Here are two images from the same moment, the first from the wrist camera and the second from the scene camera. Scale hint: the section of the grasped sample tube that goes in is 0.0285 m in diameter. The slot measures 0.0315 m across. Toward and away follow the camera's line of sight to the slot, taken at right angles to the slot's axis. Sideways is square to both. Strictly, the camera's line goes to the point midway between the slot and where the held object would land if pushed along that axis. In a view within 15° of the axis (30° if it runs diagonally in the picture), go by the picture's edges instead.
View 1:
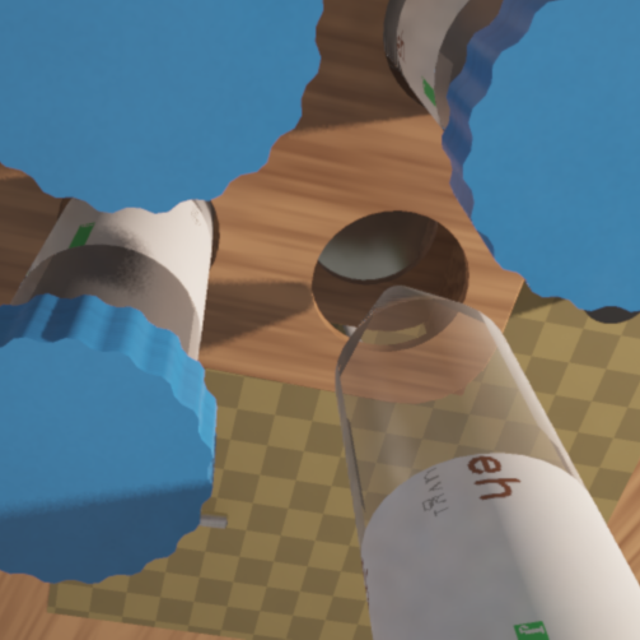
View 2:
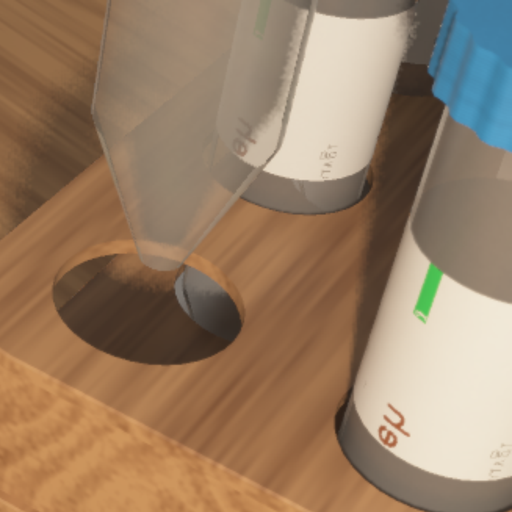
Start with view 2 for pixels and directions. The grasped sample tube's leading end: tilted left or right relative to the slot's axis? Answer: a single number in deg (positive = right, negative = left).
+0.2

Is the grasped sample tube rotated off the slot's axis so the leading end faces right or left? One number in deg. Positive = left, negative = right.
-0.2

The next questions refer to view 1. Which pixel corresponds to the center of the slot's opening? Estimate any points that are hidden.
[390, 284]

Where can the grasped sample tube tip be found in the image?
[397, 302]

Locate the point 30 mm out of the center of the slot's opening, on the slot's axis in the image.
[417, 364]

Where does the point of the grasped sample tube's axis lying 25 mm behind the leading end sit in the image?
[422, 374]

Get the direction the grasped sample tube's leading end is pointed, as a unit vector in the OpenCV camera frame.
[-0.01, -0.43, 0.90]

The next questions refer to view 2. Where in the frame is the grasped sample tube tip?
[161, 256]

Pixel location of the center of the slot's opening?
[148, 299]

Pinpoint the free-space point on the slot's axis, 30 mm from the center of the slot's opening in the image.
[178, 145]

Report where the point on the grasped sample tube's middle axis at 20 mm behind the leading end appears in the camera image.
[181, 151]

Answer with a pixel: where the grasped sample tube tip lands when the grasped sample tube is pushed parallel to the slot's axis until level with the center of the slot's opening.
[152, 301]

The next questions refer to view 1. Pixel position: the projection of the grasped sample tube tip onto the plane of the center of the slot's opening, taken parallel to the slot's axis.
[390, 281]

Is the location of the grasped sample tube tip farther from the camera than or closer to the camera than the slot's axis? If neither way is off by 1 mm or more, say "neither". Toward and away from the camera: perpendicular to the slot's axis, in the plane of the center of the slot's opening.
neither
